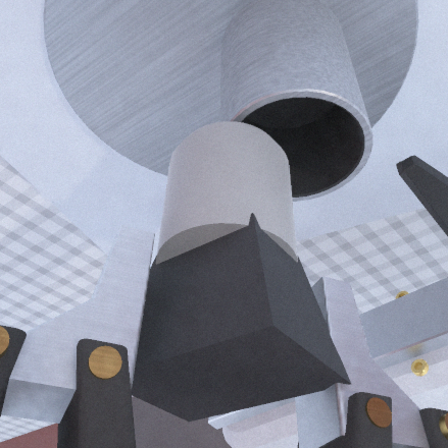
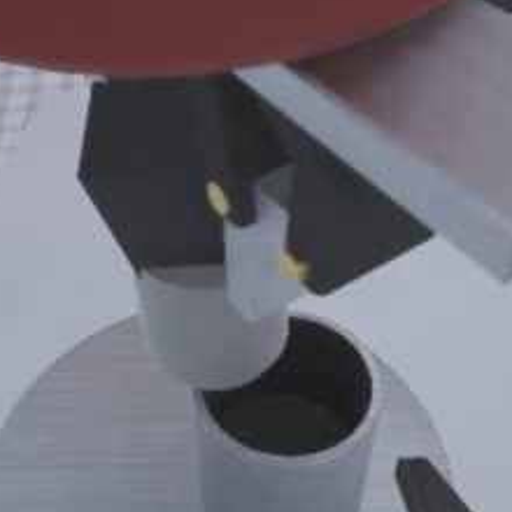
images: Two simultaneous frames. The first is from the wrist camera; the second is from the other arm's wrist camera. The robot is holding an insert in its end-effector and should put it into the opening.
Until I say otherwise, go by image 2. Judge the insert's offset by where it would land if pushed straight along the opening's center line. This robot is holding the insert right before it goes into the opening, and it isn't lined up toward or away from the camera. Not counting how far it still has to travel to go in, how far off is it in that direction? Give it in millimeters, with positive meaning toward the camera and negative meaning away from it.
-8.4 mm

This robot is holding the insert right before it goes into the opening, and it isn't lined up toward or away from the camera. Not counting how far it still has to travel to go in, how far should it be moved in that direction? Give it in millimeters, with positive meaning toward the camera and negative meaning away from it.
+8.4 mm

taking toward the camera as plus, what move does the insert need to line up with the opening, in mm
+8.4 mm

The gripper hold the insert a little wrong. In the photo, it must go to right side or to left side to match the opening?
Right side

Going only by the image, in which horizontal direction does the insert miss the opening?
Leftward

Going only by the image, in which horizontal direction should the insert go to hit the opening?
Rightward
